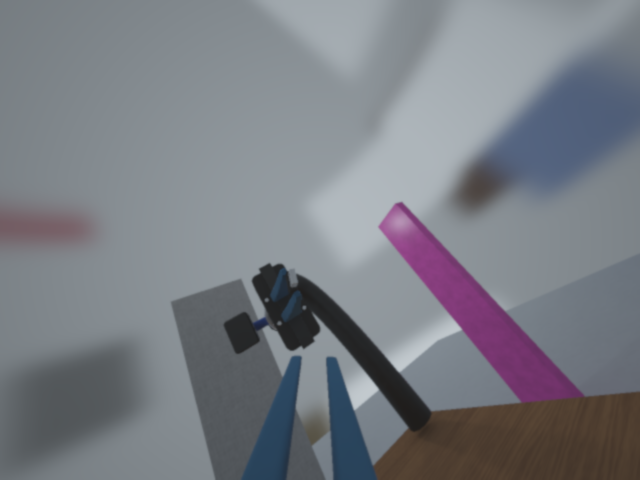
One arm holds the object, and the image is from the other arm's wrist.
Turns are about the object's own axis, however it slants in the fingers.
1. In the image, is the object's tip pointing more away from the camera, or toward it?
Toward
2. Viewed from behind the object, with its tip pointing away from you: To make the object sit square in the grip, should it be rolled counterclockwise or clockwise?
Clockwise
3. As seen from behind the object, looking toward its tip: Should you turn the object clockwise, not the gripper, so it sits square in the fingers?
Yes
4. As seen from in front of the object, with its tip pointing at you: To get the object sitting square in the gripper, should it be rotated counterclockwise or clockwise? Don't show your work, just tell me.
Counterclockwise
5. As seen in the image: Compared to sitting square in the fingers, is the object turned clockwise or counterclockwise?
Clockwise
